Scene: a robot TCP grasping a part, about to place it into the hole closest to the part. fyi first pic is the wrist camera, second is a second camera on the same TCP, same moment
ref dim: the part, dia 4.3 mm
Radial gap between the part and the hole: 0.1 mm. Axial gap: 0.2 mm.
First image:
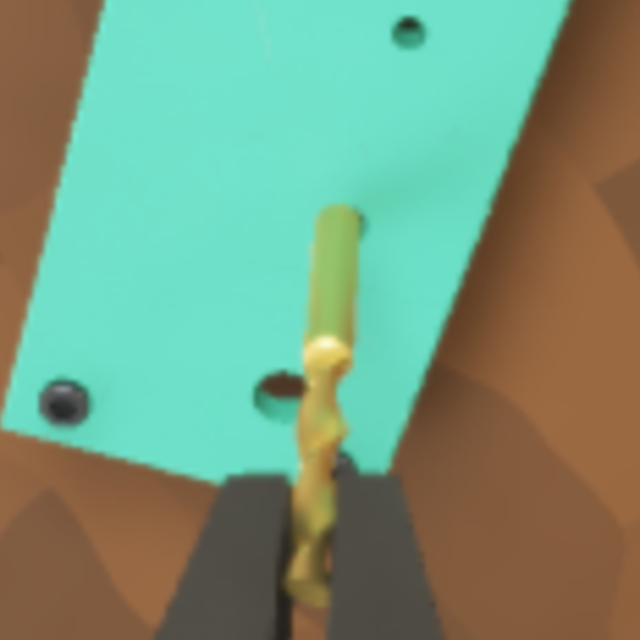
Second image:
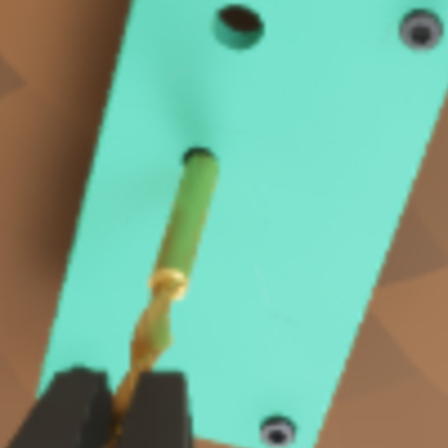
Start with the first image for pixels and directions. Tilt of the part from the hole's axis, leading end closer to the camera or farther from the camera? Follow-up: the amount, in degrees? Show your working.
Leading end at (338, 221)
50 mm back along its center line: (312, 564)
If it were straight, that would be at (319, 554)
The difference has a component of 11.2 px farther from the camera
At about 10.87 px/mm, that's 11.2 / 10.87 = 1.0 mm
Its back end leans asin(1.0 / 50) = 1° that way, so its leading end points closer to the camera
Answer: 1° closer

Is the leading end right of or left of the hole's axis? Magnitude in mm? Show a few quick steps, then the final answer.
Leading end at (338, 221), hole at (343, 226)
Gap along the axis ≈ 0.2 mm
Pushed straight in, it lands at (338, 220)
Its miss has a component of 5.2 px left
Scale that way ≈ 10.71 px/mm
Offset = 5.2 / 10.71 = 0.5 mm
Answer: 0.5 mm left

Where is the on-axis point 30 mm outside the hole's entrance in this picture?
(333, 404)

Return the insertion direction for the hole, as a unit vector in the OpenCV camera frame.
[-0.03, -0.56, 0.83]

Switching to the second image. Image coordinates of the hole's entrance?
(199, 161)

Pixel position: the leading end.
(202, 166)

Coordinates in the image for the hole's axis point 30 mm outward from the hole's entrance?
(150, 321)

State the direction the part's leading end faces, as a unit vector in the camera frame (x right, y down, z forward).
[0.00, -0.49, 0.87]

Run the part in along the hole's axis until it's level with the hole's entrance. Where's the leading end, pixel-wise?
(203, 165)
